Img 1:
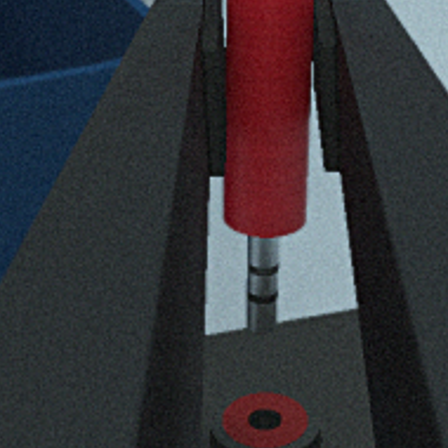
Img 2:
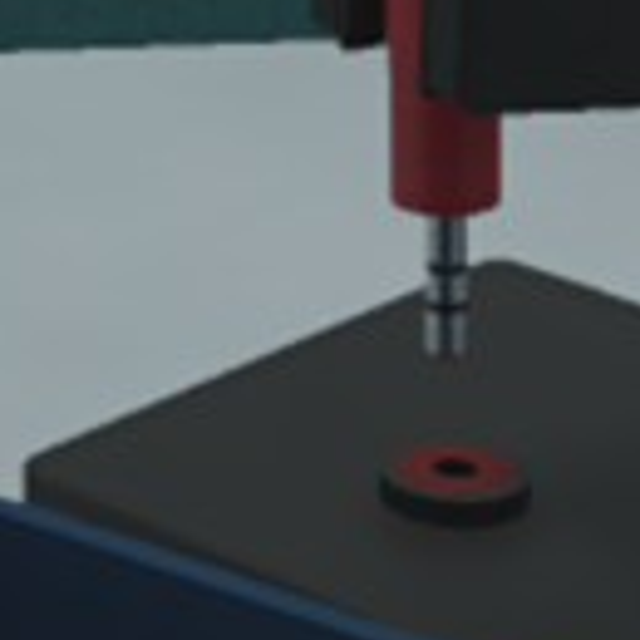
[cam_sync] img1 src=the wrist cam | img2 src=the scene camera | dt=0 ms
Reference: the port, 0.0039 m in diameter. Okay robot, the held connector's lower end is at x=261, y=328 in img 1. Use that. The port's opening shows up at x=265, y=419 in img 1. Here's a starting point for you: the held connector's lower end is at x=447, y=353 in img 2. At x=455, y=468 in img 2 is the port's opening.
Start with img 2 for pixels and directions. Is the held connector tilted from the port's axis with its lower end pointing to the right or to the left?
Right
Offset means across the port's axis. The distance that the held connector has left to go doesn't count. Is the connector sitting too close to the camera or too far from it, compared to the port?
Too close
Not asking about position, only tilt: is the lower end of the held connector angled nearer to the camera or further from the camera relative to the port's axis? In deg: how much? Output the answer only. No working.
Nearer, 1 degree
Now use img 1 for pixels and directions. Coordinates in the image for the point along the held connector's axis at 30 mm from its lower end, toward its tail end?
x=268, y=81
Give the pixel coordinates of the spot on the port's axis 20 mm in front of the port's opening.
x=262, y=265
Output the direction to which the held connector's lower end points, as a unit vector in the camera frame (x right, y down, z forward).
[-0.02, 0.96, 0.28]
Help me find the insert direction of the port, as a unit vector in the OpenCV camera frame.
[0.03, 0.95, 0.30]
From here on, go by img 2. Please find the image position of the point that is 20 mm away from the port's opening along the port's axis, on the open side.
x=462, y=252
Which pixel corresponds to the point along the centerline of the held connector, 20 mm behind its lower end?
x=445, y=131
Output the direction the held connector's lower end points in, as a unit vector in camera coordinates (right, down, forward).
[0.07, 0.97, 0.25]
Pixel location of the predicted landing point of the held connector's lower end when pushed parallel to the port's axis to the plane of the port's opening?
x=443, y=473
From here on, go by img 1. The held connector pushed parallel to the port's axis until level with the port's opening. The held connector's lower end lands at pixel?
x=262, y=411
